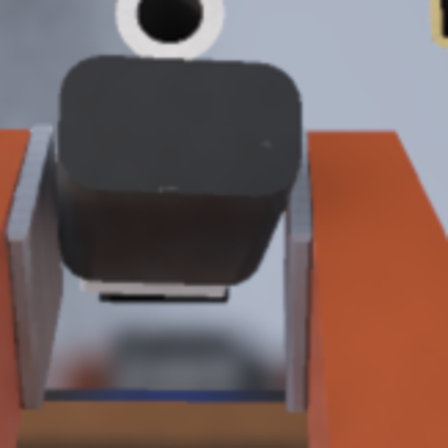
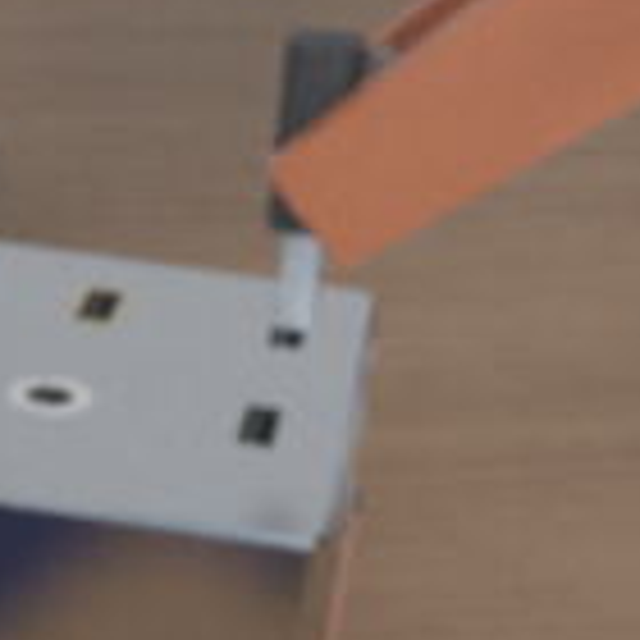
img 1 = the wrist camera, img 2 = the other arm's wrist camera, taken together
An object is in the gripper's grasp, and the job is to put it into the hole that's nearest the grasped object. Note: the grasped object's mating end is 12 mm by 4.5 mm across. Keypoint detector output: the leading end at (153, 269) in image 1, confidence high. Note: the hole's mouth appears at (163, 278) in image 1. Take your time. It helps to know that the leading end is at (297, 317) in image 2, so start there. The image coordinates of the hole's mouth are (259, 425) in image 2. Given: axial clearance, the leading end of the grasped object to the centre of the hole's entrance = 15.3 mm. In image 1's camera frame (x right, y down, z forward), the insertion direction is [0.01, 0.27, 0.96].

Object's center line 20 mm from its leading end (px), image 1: (167, 196)
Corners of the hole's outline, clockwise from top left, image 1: (99, 253), (229, 255), (228, 304), (98, 302)
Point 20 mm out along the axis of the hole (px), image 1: (152, 216)
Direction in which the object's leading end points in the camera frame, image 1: [-0.10, 0.27, 0.96]
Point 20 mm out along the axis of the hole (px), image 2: (275, 278)
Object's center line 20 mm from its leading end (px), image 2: (314, 159)
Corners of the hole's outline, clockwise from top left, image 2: (247, 404), (283, 409), (272, 448), (234, 442)
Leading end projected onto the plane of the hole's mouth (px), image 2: (284, 429)
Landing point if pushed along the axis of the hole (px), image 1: (162, 311)

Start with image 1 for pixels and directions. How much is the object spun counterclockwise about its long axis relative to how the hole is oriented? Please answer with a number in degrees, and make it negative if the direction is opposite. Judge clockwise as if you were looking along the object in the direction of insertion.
0.1

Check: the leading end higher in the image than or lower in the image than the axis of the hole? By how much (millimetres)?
3 mm lower

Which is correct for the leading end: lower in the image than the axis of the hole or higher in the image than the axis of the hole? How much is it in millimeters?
3 mm lower

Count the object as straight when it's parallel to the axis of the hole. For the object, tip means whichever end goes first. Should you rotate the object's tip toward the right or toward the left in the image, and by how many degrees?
Toward the right, 6.1°

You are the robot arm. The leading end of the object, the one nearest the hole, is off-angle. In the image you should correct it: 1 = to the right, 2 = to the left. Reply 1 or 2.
1

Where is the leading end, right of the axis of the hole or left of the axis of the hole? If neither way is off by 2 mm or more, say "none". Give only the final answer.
none

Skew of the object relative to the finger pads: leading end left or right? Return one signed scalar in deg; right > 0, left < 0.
-6.1
